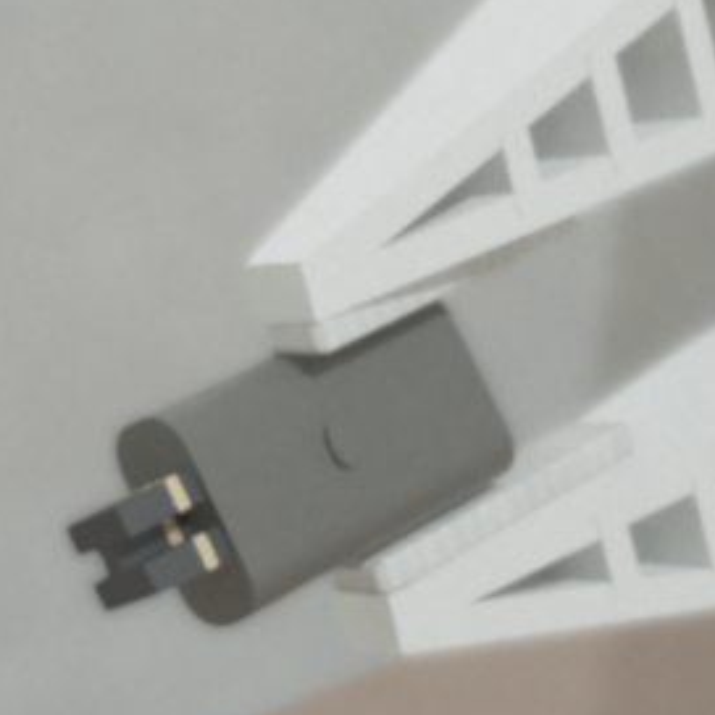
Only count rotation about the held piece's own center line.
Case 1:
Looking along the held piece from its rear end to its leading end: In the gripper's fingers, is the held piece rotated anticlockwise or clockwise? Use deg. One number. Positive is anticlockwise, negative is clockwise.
-16.8

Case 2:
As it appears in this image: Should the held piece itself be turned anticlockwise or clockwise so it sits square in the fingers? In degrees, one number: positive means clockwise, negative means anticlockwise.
16.8

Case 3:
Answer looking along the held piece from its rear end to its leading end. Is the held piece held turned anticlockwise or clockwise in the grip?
clockwise
